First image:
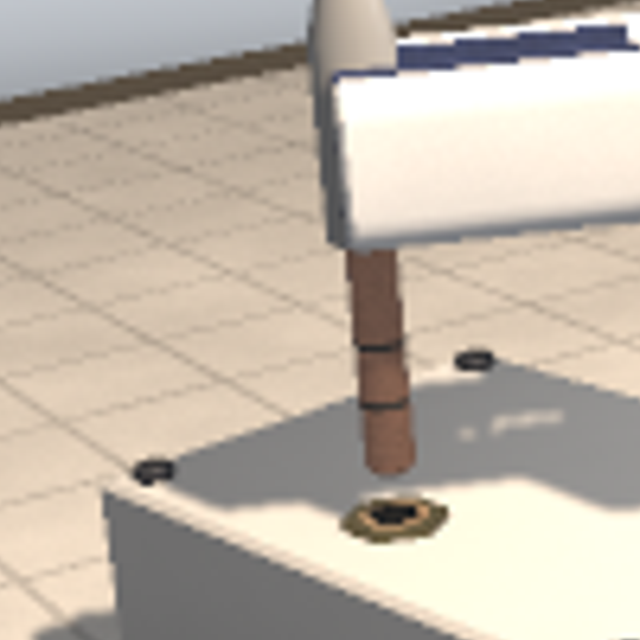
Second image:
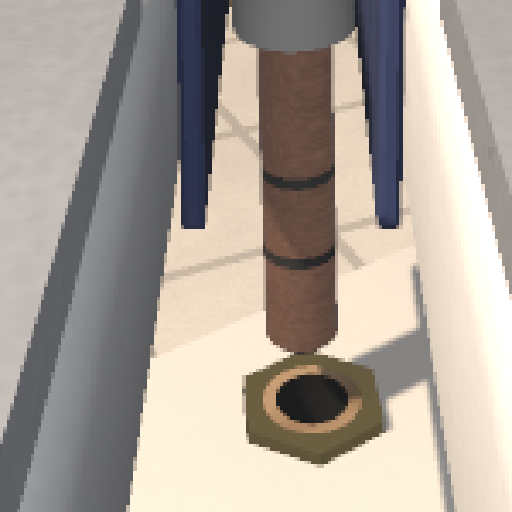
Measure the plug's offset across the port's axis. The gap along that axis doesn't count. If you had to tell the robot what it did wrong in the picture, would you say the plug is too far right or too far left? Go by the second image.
I'd say it's too far left.
